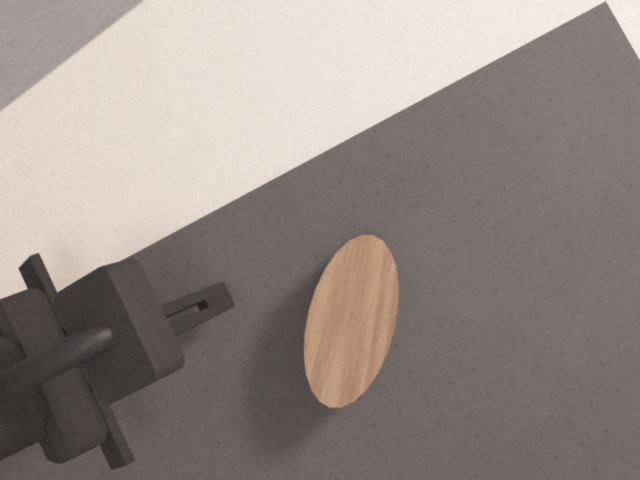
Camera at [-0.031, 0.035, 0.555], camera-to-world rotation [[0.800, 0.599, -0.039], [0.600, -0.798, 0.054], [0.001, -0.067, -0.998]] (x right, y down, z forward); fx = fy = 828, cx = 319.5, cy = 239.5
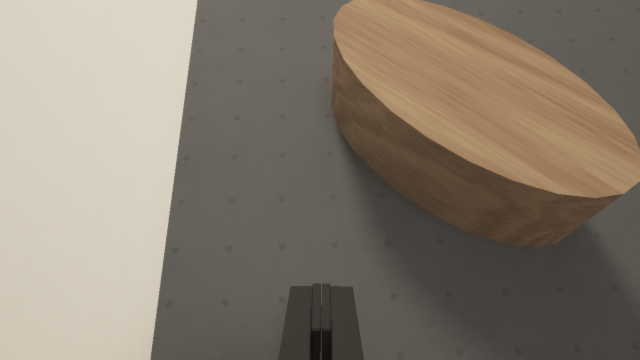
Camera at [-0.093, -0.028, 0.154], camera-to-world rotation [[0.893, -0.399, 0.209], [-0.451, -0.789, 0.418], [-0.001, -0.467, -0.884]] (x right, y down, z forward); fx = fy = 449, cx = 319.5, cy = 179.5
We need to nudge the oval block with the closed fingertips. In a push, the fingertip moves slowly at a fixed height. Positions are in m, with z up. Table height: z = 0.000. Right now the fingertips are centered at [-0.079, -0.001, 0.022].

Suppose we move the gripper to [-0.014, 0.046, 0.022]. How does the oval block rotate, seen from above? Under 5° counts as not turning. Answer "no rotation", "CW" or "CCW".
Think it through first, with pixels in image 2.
The push goes from [321, 300] to [421, 104].
In image 2, it goes mostly up.
The center of mass is at [457, 120].
The push's line passes left of the center of mass.
Pushing up, left of the center of mass, turns it clockwise.
Answer: CW

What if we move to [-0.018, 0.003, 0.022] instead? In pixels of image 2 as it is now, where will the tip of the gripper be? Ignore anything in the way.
[482, 203]

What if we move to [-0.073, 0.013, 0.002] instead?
[318, 270]

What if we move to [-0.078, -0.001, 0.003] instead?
[323, 312]

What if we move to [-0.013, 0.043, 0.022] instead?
[426, 107]

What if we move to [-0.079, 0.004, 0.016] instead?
[314, 290]
